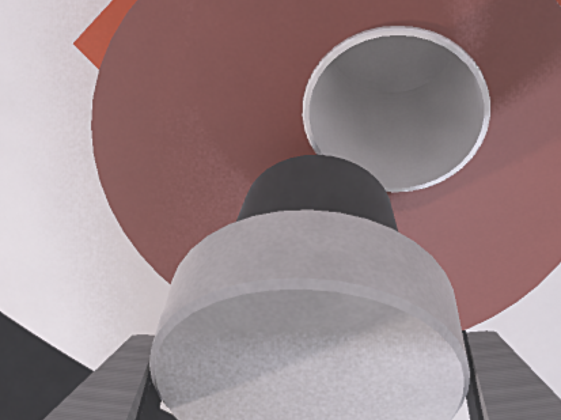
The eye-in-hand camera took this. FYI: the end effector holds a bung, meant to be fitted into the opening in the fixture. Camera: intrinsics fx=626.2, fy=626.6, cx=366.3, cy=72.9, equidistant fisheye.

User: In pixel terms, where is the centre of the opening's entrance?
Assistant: [396, 117]
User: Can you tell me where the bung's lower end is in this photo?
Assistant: [317, 217]
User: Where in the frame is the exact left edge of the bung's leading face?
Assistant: [243, 214]
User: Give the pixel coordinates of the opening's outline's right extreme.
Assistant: [483, 121]
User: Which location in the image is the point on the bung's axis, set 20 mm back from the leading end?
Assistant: [313, 286]
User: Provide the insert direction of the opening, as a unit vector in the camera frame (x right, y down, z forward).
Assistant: [0.02, -0.43, 0.90]
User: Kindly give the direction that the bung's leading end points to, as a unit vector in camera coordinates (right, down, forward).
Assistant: [-0.03, -0.41, 0.91]
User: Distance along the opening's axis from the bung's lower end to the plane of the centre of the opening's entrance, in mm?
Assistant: 7.3 mm
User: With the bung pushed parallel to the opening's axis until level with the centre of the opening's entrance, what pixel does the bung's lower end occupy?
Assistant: [320, 196]
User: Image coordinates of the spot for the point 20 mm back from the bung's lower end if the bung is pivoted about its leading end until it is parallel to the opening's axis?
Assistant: [309, 288]
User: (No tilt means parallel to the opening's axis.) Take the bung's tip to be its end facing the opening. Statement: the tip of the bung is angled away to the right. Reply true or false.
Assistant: false
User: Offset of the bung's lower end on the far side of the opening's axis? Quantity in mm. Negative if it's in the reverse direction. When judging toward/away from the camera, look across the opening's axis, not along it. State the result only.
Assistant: 20.2
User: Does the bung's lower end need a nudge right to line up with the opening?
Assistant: Yes
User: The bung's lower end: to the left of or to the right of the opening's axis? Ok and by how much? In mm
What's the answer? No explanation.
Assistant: 14.5 mm left
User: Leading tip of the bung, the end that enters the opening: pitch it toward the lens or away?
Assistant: Toward the lens
